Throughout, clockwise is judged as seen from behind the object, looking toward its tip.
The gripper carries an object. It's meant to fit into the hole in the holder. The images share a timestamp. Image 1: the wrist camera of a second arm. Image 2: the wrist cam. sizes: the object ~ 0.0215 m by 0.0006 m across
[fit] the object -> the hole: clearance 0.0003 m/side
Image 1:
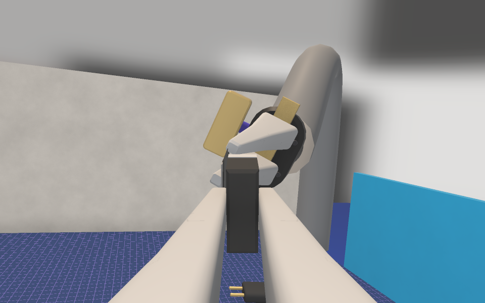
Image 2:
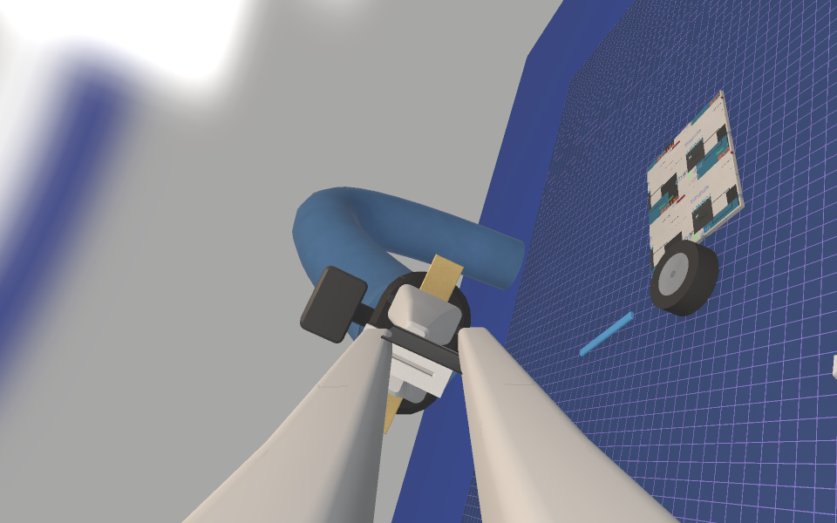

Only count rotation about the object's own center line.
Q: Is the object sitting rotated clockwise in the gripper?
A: Yes
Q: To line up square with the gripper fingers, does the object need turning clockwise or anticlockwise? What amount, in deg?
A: 25° anticlockwise
